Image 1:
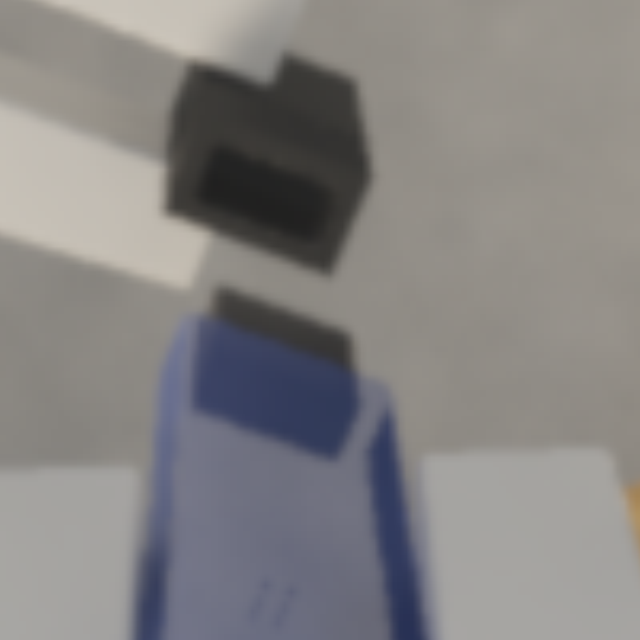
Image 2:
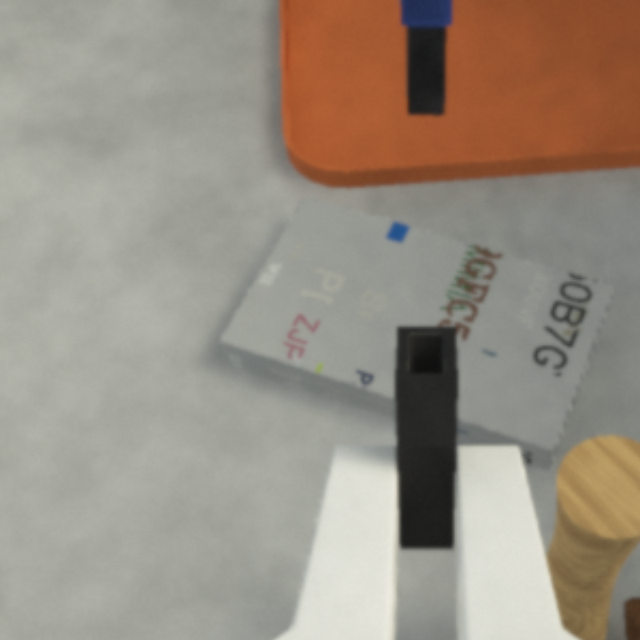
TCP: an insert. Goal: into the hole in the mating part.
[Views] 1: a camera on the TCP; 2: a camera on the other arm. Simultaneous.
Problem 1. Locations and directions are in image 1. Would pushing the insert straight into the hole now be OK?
Yes. It's lined up and straight, so slide it straight in.
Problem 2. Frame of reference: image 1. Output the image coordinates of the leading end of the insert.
(273, 335)
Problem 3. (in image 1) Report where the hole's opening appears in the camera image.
(267, 195)
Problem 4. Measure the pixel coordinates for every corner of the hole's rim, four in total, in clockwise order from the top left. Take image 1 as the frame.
(215, 142), (341, 190), (317, 247), (192, 199)
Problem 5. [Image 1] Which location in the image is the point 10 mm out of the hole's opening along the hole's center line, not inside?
(269, 241)
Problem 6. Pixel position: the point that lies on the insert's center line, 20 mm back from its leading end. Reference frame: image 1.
(278, 474)
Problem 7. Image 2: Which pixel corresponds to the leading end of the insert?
(426, 102)
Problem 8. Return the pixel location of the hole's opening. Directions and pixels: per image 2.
(426, 352)
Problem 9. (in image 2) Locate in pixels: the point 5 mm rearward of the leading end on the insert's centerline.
(426, 44)
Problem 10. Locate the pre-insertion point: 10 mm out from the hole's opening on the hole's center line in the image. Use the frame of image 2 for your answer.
(426, 273)
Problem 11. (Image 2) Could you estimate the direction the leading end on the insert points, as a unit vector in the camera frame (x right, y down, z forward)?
[0.00, 0.74, 0.67]
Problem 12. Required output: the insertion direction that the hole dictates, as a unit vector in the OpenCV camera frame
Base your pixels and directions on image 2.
[0.00, 0.74, 0.67]
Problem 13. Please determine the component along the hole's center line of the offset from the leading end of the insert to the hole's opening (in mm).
27.6
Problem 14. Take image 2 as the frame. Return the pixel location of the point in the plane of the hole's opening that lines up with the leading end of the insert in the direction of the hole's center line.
(426, 352)
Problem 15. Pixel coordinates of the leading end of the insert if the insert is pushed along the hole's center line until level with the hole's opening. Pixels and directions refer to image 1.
(267, 194)
